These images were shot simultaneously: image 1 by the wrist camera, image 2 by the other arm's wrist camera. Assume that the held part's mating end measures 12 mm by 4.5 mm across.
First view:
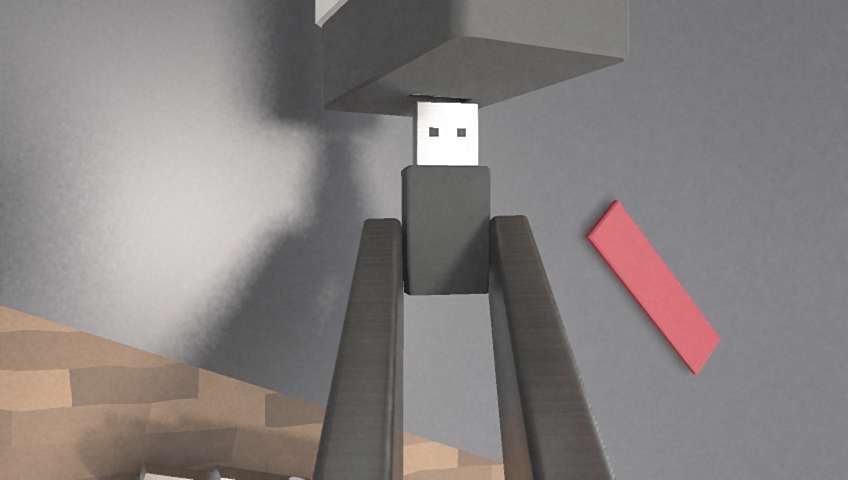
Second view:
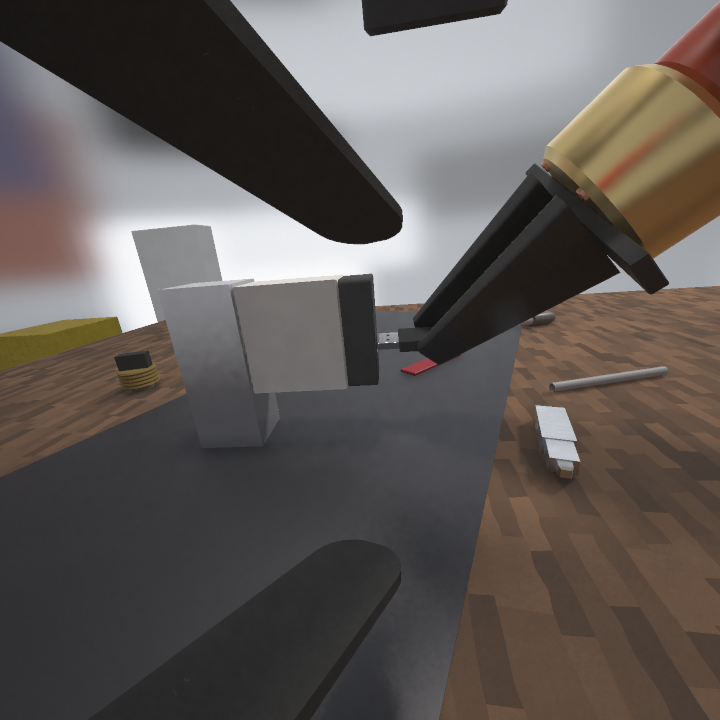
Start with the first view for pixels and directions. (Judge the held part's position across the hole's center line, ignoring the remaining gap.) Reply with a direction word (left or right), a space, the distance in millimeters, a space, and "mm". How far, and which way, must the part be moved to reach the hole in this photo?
left 1.6 mm
